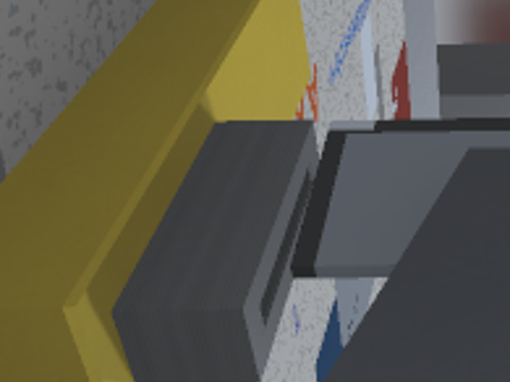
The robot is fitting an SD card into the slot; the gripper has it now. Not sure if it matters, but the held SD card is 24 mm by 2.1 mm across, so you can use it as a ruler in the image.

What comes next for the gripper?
Turn the SD card 6° clockwise, as seen from its rear end. Move the SD card 5.1 mm down in the image and 3.9 mm away from the camera. Then slide it straight in.
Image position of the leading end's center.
(312, 192)
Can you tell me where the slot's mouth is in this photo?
(290, 235)
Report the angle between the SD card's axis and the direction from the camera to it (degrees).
76
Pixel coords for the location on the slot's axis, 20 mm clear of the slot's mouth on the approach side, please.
(448, 232)
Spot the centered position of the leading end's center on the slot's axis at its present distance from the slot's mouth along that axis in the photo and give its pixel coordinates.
(318, 235)
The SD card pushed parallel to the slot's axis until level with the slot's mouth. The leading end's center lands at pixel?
(283, 193)
